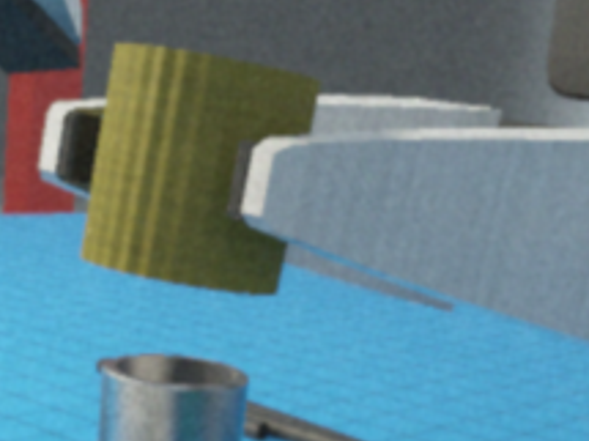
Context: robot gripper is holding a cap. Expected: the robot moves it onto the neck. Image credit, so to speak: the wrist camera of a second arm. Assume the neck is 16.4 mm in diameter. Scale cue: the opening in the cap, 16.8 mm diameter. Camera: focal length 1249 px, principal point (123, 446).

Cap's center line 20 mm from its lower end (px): (213, 88)
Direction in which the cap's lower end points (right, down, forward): [-0.18, 0.96, 0.24]
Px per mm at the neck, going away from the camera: 2.0

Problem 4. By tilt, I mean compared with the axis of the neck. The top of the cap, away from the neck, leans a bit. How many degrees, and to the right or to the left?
6° to the right

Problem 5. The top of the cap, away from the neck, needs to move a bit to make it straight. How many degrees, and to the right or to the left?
6° to the left
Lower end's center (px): (178, 274)

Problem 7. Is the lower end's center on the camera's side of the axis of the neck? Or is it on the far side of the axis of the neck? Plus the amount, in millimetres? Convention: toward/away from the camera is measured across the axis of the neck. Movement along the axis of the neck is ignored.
Far side, 2 mm
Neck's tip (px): (175, 369)
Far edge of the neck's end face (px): (177, 354)

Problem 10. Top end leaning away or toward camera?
away
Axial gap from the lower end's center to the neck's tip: 10 mm
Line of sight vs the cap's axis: 84 degrees
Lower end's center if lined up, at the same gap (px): (184, 277)
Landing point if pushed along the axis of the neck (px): (170, 365)
